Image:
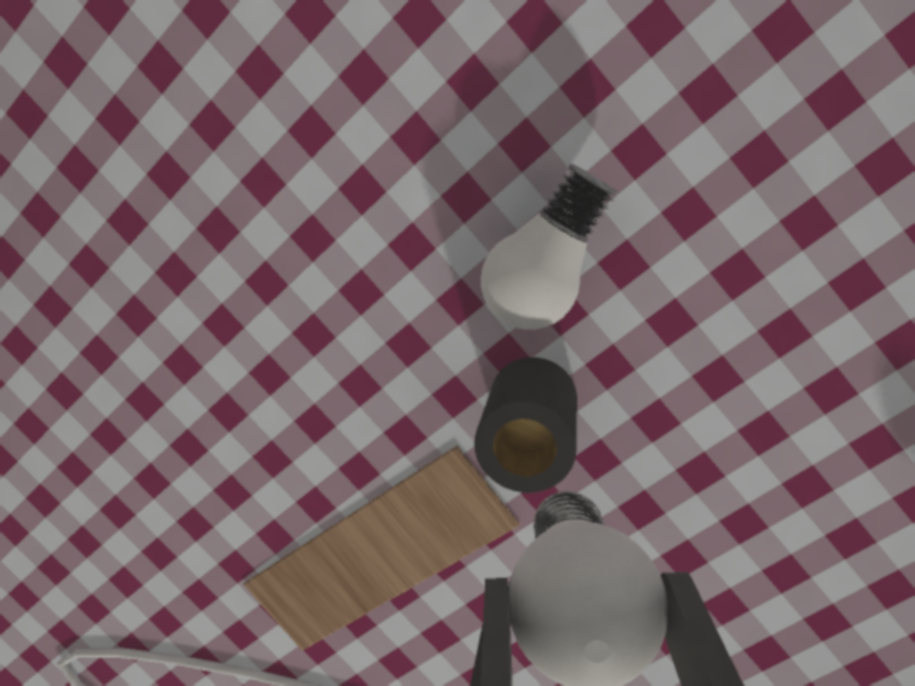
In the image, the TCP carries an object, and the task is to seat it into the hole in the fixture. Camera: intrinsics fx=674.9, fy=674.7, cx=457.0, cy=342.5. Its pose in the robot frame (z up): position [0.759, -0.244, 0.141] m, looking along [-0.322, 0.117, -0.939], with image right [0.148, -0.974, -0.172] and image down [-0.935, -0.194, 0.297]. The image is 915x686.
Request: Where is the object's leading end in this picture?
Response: (567, 521)
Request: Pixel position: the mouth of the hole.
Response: (524, 448)
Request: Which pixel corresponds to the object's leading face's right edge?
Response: (600, 525)
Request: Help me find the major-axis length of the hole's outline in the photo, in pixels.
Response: 64 px
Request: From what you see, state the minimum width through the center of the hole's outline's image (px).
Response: 57 px
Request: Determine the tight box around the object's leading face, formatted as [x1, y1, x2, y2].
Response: [533, 490, 600, 552]
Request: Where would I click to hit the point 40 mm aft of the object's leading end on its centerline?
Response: (595, 643)
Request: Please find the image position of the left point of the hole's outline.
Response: (493, 444)
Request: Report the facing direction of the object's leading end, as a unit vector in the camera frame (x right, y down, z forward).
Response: [0.06, -0.18, 0.98]
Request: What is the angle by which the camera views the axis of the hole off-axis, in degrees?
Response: 26 degrees
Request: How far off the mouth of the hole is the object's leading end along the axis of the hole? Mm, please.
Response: 27.8 mm
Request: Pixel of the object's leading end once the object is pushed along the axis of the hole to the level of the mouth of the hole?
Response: (569, 458)
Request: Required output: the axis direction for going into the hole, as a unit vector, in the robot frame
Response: [0.00, 0.00, -1.00]
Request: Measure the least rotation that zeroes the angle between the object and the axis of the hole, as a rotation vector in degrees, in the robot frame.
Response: [-5, -8, 0]
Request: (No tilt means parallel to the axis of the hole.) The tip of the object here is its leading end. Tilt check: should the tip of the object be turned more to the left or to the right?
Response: right
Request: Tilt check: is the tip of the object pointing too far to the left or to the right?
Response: left
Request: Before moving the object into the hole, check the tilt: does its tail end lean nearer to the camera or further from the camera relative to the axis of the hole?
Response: Nearer
